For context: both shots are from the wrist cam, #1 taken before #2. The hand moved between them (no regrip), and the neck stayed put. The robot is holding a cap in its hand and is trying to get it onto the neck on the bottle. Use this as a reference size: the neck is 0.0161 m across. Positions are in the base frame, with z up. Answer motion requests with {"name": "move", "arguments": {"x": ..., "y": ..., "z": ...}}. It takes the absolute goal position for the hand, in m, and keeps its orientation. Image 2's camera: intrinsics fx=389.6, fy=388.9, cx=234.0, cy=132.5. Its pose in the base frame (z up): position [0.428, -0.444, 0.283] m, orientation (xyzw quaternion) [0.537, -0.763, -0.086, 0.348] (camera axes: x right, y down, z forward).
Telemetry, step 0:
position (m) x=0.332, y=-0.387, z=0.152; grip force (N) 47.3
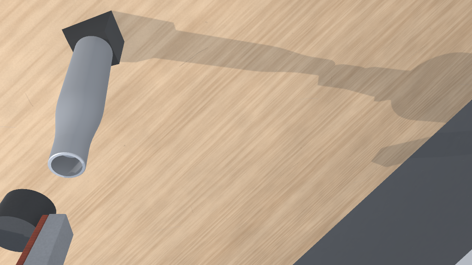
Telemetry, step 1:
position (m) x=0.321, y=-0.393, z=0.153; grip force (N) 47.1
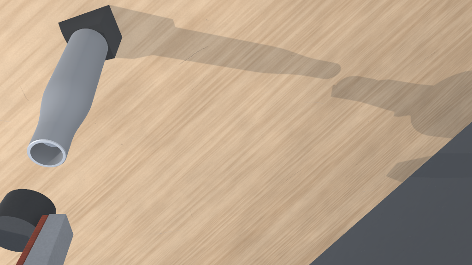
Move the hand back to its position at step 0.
{"name": "move", "arguments": {"x": 0.332, "y": -0.387, "z": 0.152}}
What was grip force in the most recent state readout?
47.1 N
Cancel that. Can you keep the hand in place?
{"name": "move", "arguments": {"x": 0.321, "y": -0.393, "z": 0.153}}
